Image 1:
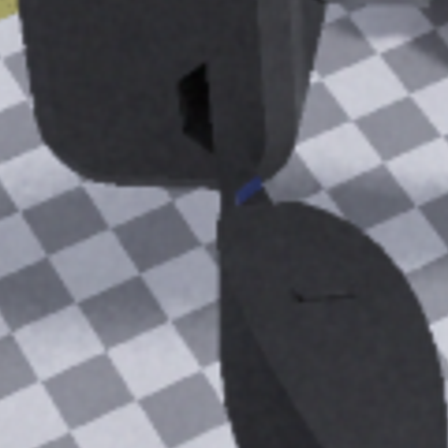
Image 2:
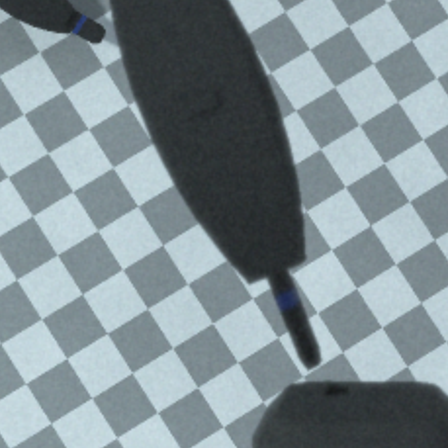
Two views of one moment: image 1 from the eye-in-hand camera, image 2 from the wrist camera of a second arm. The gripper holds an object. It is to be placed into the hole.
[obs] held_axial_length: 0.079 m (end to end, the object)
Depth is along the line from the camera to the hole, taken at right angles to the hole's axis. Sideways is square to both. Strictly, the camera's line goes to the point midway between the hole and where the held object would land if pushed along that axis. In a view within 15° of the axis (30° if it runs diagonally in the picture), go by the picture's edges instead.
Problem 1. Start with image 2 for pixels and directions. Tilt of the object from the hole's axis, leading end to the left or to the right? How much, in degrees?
21 degrees right
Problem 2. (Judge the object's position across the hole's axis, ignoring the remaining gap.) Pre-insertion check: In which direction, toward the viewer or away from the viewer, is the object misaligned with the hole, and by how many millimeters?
Away from the viewer, 4 mm
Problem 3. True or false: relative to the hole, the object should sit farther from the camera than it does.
False
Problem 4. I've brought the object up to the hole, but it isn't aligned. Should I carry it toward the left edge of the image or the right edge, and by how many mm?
The right edge, 2 mm
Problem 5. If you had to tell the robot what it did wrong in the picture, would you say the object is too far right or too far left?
I'd say it's too far left.
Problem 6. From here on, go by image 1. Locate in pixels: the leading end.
(226, 171)
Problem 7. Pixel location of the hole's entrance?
(194, 108)
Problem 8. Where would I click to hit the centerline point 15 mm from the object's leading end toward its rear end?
(283, 288)
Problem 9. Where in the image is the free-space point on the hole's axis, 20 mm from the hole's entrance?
(142, 275)
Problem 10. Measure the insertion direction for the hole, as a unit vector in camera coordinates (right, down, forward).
[0.02, -0.67, 0.74]
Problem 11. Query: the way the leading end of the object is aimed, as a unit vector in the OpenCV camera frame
[-0.35, -0.62, 0.70]
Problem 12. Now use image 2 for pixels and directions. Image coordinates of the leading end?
(315, 364)
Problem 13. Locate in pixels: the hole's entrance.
(336, 390)
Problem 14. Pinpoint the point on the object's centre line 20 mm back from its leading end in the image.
(231, 155)
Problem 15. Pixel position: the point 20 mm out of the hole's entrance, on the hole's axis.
(335, 158)
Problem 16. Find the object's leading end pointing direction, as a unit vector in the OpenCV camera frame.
[0.36, 0.90, 0.24]
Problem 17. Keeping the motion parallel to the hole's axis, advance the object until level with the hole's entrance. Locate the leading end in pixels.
(315, 383)
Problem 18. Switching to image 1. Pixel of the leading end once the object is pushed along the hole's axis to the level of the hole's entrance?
(230, 158)
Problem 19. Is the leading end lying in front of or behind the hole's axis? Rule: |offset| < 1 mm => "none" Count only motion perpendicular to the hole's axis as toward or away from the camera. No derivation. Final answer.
behind
